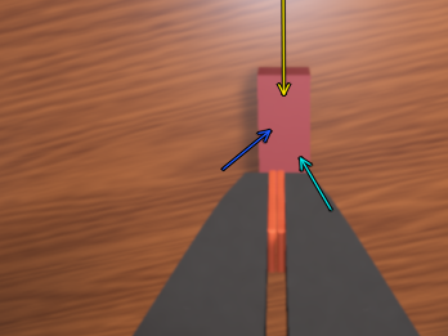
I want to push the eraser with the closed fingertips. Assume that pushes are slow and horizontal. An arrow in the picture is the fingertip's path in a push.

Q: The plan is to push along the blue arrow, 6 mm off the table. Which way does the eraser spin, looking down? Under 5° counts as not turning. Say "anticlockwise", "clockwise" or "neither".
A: neither
